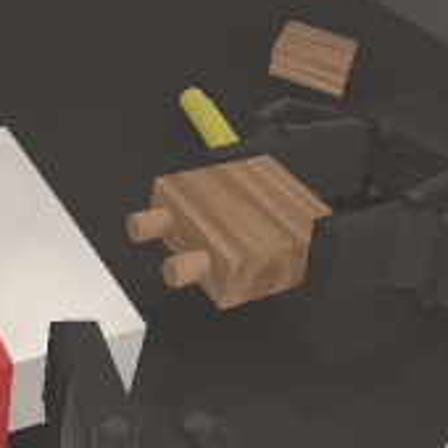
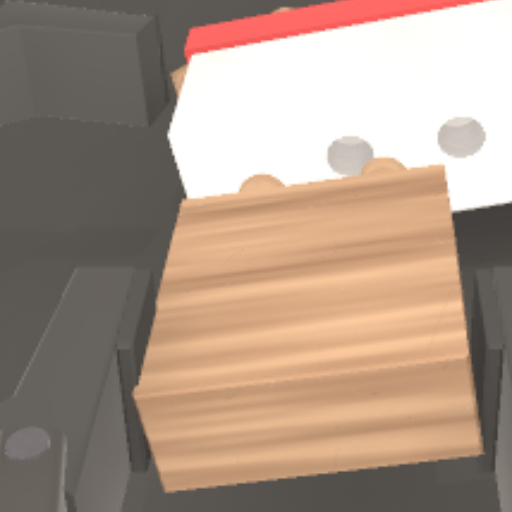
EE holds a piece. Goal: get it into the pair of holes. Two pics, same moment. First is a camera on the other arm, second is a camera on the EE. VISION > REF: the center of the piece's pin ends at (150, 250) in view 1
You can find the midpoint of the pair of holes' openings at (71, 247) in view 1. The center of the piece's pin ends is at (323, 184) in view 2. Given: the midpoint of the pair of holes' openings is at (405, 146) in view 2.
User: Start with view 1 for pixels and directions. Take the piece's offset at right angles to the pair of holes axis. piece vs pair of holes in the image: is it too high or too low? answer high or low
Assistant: low

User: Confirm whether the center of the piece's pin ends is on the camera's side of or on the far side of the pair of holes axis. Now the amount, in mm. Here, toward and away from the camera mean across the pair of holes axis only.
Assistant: Camera's side, 13.6 mm

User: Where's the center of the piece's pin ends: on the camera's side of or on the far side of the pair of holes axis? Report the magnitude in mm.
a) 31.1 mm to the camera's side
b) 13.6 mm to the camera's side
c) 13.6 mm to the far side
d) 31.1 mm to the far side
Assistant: b

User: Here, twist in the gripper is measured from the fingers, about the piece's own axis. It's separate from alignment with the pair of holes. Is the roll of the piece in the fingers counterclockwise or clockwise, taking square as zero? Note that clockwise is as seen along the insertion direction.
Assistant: Counterclockwise

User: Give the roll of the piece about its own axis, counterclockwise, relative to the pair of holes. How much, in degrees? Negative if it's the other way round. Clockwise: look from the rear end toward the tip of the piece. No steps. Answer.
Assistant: -2

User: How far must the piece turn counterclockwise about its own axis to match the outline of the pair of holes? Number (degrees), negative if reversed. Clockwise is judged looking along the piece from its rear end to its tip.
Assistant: 2
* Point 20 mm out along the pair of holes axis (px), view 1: (132, 233)
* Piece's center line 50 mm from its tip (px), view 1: (287, 215)
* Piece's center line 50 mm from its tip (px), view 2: (312, 390)
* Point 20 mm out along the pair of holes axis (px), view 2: (410, 206)
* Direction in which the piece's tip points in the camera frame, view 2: [0.00, -0.46, 0.89]
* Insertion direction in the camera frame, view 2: [0.00, -0.46, 0.89]
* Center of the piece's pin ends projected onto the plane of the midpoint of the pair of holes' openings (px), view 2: (325, 134)
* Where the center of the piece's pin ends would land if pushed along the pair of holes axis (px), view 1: (95, 264)

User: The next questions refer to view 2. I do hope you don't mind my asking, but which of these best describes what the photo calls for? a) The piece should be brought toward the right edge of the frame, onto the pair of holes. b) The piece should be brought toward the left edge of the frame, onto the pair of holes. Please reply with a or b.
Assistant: a
